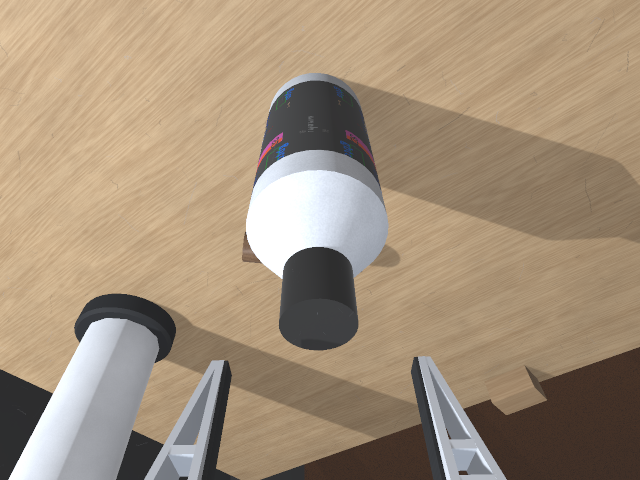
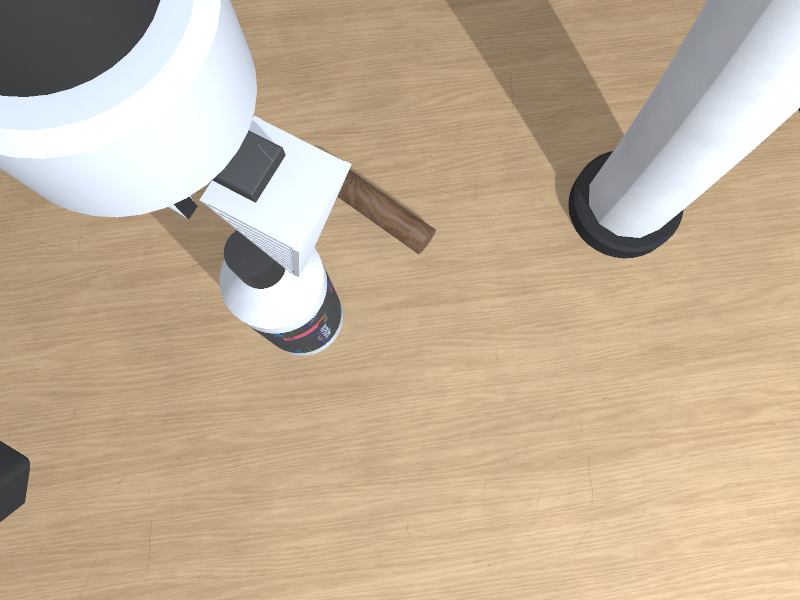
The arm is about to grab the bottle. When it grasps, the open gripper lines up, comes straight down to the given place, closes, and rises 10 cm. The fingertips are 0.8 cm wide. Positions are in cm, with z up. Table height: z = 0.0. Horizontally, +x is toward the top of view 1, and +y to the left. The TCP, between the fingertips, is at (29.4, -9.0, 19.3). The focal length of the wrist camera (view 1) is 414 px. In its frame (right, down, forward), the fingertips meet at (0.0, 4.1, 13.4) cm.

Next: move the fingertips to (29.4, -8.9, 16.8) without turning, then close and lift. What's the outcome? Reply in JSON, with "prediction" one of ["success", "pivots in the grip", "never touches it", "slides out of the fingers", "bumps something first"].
{"prediction": "success"}

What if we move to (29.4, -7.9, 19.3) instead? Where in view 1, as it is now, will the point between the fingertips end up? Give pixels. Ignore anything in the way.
(286, 366)
